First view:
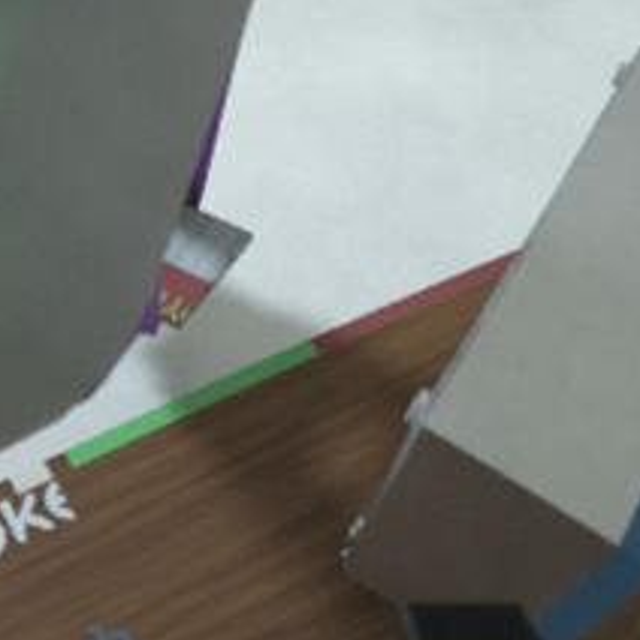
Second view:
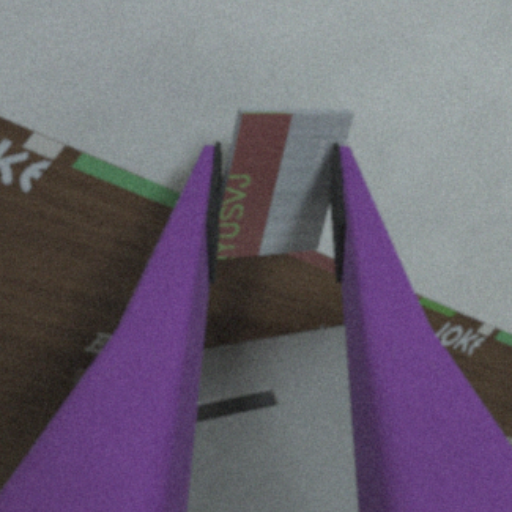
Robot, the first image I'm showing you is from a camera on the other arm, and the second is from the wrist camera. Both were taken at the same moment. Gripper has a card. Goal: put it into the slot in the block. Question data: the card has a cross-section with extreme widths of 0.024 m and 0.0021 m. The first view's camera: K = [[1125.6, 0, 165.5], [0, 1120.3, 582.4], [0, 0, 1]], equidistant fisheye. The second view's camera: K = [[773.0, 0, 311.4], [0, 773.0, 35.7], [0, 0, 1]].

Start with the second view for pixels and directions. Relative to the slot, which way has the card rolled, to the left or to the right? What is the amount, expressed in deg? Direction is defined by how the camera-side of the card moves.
0 degrees
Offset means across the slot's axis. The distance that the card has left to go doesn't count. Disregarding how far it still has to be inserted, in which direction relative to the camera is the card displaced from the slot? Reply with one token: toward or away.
away
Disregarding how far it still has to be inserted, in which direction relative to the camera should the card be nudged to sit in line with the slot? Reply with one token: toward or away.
toward
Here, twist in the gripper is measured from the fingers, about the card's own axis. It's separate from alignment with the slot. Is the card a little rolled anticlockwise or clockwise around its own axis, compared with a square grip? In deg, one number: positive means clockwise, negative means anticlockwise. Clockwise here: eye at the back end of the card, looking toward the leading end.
-24
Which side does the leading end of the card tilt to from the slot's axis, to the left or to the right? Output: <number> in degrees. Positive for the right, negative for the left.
3
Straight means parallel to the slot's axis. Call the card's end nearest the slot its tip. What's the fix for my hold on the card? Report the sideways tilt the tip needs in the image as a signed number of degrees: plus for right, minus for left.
-3°
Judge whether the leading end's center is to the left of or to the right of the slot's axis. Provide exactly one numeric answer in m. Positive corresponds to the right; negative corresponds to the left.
-0.001
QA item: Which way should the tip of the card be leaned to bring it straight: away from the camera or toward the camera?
The tip should be leaned 7° away from the camera.
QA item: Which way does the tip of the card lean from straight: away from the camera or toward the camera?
The tip leans 7° toward the camera.
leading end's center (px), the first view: (217, 280)
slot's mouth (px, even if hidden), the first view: (439, 399)
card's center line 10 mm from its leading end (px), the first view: (169, 258)
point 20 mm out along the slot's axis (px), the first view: (337, 339)
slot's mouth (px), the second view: (221, 406)
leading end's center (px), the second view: (263, 252)
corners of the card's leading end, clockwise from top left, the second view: (206, 253), (313, 244), (317, 250), (210, 260)
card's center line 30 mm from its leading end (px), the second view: (296, 119)
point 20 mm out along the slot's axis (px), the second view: (241, 343)
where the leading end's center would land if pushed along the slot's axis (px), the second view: (218, 398)
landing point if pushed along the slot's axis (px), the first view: (436, 405)
